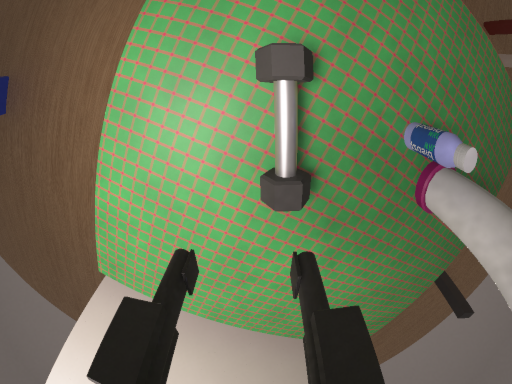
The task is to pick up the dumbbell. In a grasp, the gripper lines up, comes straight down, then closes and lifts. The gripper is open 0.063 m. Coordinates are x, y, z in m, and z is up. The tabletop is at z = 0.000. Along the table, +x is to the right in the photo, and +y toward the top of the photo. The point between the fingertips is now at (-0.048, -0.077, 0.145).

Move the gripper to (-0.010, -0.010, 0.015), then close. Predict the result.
It's held firmly, and lifts cleanly.

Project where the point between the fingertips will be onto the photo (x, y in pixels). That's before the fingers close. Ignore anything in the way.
(285, 128)
